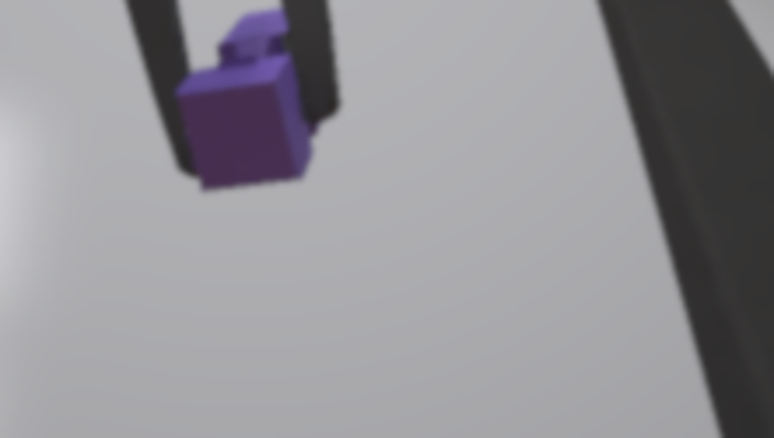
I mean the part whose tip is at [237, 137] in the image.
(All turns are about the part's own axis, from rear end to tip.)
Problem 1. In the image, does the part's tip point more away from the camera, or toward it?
Toward
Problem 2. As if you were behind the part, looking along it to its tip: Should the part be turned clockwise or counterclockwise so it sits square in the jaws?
Clockwise
